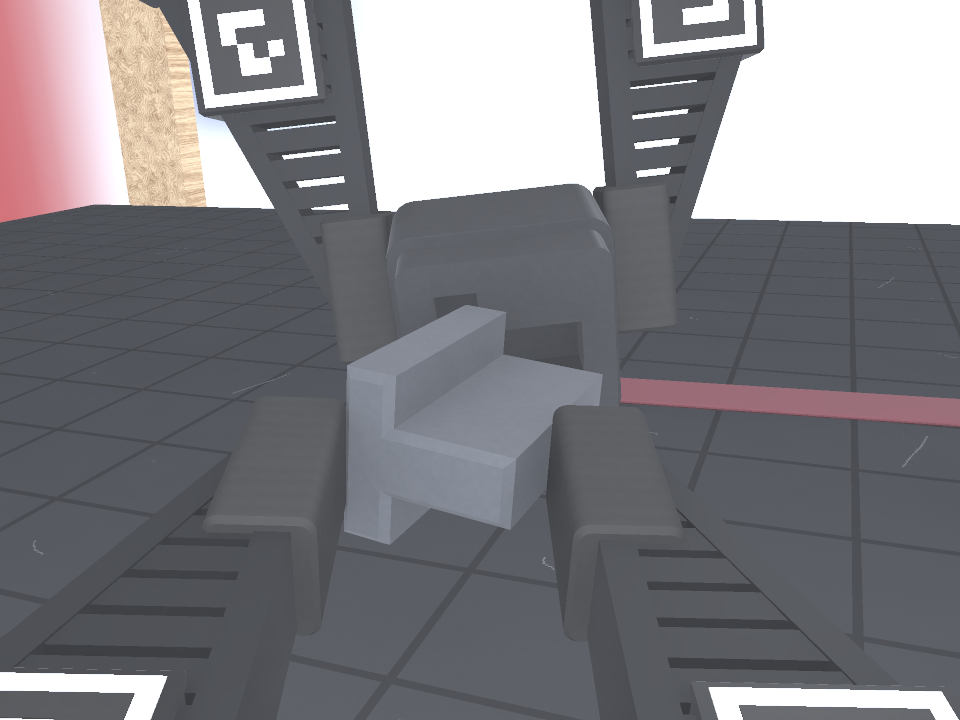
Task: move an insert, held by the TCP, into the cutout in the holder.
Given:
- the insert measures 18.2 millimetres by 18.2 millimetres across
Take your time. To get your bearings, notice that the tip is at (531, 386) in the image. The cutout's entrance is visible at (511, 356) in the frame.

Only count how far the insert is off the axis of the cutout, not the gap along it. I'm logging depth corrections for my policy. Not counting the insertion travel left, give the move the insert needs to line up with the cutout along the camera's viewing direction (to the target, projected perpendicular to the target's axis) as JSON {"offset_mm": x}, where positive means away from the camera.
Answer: {"offset_mm": -2.1}

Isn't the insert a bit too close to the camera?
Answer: No

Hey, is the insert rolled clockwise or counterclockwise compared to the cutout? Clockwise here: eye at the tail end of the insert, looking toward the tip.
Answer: clockwise

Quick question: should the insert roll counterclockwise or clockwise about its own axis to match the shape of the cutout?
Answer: counterclockwise

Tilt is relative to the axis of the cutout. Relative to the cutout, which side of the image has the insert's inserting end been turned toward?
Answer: Right

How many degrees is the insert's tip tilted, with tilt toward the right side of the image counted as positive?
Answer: 24°

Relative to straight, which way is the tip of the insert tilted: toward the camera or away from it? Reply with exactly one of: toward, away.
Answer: away

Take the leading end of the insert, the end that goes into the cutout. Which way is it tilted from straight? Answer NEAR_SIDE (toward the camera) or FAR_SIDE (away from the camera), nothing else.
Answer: FAR_SIDE
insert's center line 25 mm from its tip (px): (441, 459)
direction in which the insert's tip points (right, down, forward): [0.41, -0.27, 0.87]
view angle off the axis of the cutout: 26 degrees
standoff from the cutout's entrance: 5.0 mm
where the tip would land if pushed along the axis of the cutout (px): (527, 368)
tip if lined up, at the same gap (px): (514, 373)
